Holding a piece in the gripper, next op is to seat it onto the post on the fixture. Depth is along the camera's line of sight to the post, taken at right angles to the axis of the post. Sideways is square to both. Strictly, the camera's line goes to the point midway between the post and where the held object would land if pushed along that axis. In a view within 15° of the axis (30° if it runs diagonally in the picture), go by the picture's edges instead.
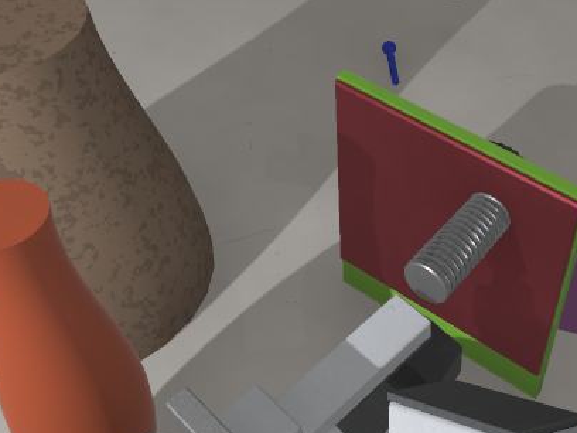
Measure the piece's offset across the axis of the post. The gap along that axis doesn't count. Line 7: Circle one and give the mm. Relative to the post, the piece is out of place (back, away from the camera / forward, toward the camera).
Back, away from the camera, 20.7 mm
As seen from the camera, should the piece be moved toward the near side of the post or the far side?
near
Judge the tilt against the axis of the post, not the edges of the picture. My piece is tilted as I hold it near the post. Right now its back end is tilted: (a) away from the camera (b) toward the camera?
a
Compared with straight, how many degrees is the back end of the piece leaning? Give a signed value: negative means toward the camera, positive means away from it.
+3°
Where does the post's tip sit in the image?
(424, 284)
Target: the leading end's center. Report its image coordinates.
(425, 340)
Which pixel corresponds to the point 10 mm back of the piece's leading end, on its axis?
(409, 365)
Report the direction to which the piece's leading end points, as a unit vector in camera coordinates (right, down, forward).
[0.50, -0.66, 0.56]
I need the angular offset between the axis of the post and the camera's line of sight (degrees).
58°
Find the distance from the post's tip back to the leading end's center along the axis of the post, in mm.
1.9 mm
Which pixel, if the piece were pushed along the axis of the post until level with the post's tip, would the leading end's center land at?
(429, 335)
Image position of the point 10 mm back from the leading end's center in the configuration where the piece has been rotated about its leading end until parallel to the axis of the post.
(406, 362)
